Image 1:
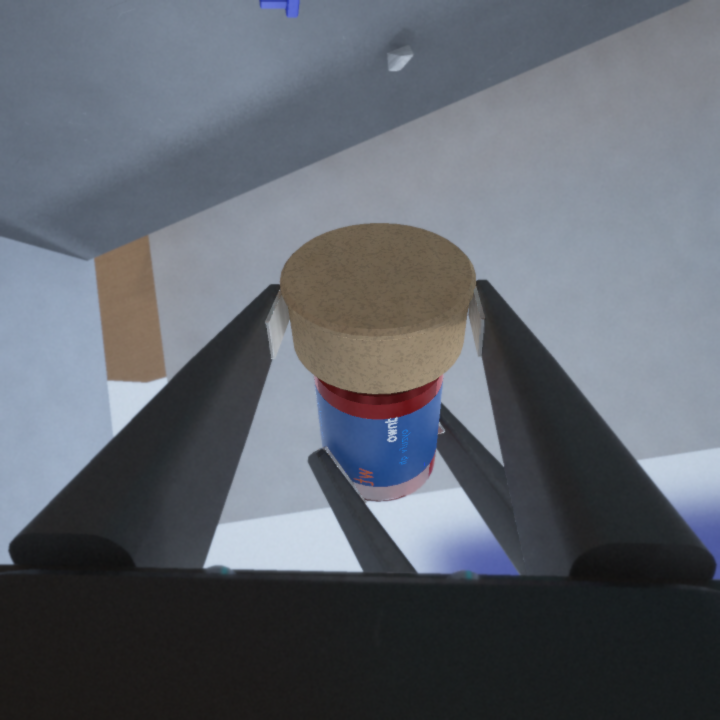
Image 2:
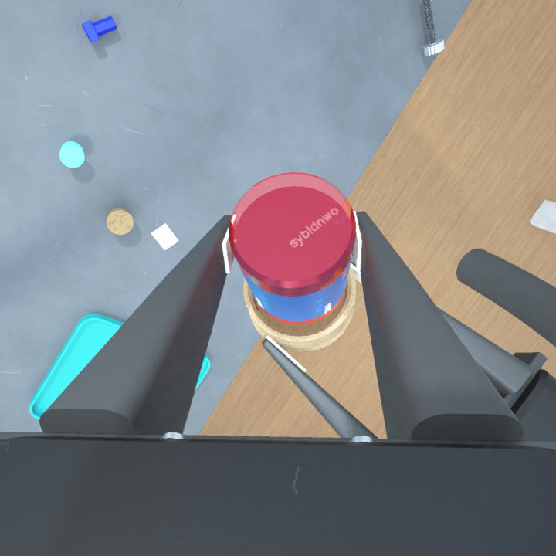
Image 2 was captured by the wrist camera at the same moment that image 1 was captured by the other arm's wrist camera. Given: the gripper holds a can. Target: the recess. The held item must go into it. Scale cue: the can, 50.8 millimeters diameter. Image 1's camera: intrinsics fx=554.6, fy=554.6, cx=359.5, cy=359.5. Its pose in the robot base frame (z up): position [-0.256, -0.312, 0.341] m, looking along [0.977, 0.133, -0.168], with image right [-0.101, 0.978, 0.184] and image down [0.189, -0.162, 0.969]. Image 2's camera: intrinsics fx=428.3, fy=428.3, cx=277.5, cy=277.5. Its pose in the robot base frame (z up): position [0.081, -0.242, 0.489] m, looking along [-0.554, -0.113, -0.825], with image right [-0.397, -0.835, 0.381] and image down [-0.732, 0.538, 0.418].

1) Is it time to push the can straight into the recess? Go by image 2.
Yes. It's lined up and straight, so slide it straight in.
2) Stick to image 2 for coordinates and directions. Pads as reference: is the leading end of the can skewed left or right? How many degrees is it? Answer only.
0 deg
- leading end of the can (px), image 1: (378, 352)
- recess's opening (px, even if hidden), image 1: (378, 333)
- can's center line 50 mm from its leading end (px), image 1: (379, 436)
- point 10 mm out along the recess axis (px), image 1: (378, 353)
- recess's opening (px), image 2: (299, 284)
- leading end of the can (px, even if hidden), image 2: (298, 279)
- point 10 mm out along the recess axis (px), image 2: (298, 279)
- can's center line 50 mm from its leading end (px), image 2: (293, 240)
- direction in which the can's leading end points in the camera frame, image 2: [0.09, 0.33, 0.94]
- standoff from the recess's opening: 9 mm
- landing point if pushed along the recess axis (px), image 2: (299, 284)
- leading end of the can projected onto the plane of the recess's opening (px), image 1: (378, 333)
